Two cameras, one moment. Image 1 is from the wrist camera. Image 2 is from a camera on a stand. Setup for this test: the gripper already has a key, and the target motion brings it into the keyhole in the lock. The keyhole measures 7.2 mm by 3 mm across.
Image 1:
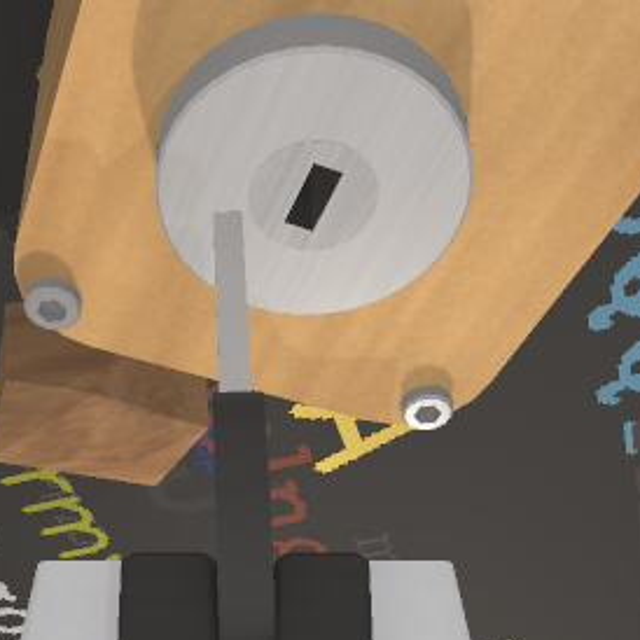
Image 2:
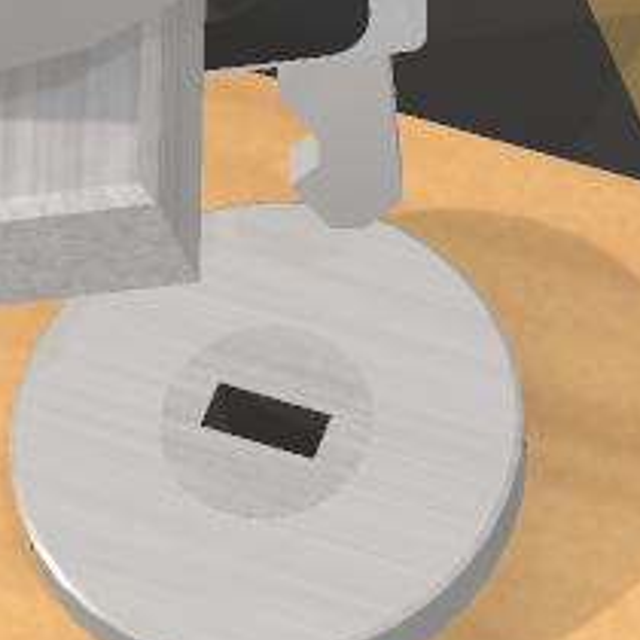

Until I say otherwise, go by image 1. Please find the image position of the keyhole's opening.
[313, 198]

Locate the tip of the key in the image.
[227, 221]

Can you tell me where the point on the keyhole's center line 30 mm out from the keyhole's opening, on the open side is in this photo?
[324, 435]

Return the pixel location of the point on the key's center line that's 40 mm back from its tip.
[243, 599]

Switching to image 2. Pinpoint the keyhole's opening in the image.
[266, 420]

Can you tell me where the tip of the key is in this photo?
[348, 210]

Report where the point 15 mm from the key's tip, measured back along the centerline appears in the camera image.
[331, 82]

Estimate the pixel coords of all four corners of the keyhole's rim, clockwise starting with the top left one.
[219, 381], [332, 415], [313, 459], [199, 425]

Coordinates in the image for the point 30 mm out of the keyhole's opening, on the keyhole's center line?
[211, 165]

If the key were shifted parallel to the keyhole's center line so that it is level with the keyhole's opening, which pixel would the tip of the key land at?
[361, 295]

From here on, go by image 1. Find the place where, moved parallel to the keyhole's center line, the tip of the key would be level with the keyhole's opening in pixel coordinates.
[228, 146]

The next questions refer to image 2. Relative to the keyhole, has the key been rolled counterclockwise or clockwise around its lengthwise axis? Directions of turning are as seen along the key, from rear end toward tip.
counterclockwise

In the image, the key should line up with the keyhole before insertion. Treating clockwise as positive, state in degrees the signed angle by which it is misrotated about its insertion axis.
-21°

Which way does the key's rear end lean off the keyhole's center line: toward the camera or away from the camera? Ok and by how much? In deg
toward, 2°

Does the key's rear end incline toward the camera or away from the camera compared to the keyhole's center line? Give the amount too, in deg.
toward, 2°

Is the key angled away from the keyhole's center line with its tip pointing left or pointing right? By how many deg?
0°

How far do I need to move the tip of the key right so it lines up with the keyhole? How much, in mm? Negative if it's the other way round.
-7

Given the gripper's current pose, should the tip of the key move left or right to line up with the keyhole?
left

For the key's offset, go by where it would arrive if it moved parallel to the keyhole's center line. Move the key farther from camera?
No

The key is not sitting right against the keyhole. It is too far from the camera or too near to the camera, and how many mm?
Too far from the camera, by 7 mm.

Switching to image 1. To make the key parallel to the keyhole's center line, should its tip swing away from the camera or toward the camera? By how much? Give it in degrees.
toward, 1°

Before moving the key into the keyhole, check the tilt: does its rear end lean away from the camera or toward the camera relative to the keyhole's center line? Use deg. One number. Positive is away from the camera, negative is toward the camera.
-1
